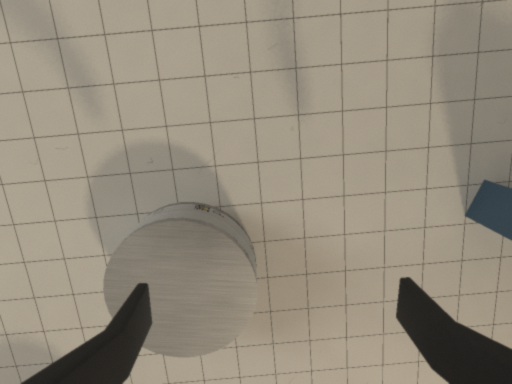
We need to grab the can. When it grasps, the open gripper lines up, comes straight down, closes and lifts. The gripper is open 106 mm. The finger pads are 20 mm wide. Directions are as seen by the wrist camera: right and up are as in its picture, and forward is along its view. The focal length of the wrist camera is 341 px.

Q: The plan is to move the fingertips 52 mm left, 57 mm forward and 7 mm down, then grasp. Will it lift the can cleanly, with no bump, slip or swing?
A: Yes

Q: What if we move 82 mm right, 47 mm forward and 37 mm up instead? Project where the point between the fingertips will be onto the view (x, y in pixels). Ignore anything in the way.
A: [415, 209]

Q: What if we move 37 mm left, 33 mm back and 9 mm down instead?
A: [168, 362]

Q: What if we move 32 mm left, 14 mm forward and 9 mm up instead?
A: [205, 271]

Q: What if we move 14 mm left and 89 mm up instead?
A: [241, 92]

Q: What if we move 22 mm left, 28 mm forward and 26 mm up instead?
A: [228, 233]

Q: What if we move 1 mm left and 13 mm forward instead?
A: [270, 292]
